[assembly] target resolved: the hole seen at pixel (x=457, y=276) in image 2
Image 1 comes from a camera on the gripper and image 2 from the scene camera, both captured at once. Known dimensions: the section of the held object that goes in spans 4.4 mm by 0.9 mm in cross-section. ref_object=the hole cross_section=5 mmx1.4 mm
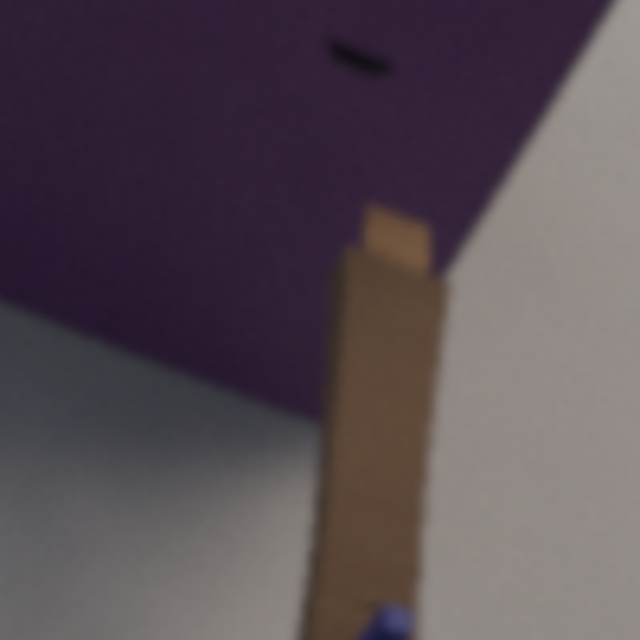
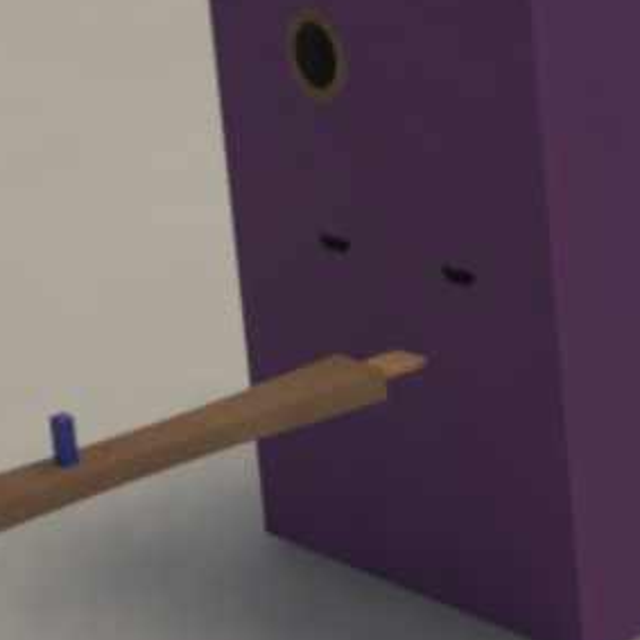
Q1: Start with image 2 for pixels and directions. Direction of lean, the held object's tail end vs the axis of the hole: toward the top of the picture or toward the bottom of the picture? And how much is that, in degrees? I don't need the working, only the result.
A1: 0°
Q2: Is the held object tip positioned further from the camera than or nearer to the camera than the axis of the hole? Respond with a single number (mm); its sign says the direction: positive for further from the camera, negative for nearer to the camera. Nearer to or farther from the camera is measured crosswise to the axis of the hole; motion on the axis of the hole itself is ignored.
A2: -3.5
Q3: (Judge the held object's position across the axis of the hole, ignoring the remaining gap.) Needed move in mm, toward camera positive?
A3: -3.5 mm
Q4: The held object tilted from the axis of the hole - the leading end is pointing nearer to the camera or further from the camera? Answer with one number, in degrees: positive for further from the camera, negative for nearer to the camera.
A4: 0
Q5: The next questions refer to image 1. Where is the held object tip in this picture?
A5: [396, 221]
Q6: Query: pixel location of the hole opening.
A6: [358, 60]
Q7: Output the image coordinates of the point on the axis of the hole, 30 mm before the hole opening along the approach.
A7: [314, 357]
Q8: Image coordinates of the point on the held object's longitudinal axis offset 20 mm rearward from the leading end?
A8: [375, 439]
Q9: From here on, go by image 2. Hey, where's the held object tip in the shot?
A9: [413, 359]
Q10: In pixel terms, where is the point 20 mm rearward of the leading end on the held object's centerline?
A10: [232, 421]
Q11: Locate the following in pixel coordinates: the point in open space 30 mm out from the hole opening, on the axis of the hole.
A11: [194, 362]
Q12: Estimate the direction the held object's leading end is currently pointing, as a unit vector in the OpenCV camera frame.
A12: [0.75, -0.20, 0.63]
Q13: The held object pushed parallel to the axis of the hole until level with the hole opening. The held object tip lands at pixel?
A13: [498, 329]
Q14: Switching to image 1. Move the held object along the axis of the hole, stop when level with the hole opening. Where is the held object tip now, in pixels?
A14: [405, 132]
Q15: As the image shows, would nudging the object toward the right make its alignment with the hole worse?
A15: Yes
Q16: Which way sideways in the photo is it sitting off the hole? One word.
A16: right
